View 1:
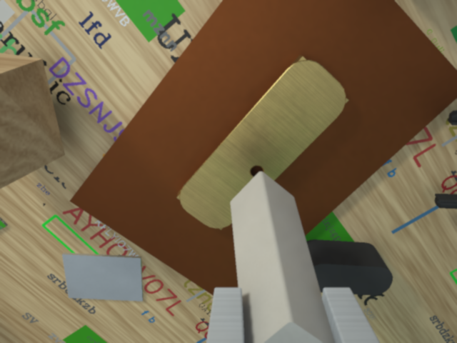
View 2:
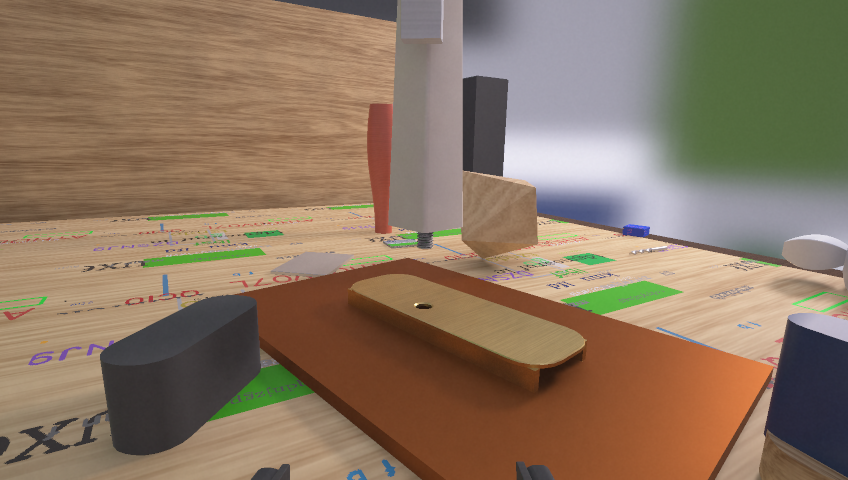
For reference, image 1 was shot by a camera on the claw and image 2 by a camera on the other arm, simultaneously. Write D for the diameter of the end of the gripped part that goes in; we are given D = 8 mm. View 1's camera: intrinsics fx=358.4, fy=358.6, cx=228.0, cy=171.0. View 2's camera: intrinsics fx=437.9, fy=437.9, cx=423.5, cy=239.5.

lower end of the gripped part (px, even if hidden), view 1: (260, 192)
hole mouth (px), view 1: (256, 172)
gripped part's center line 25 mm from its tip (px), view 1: (264, 213)
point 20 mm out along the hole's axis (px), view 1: (259, 185)
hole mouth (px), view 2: (423, 305)
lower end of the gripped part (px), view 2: (424, 247)
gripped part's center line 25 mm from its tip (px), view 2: (426, 195)
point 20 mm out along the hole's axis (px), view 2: (424, 266)
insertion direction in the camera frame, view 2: [-0.02, 0.98, 0.21]
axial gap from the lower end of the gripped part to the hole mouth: 0.0293 m
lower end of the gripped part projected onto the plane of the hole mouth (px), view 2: (423, 305)
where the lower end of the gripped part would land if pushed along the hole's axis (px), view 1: (256, 172)
